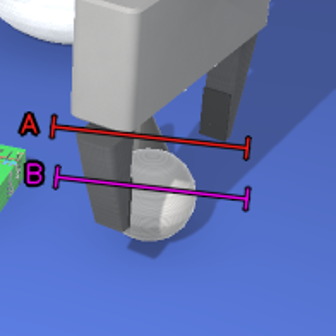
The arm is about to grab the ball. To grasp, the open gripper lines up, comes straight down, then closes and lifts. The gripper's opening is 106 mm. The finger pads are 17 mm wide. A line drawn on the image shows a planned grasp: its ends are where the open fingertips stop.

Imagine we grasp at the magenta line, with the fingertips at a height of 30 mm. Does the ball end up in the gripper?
Yes
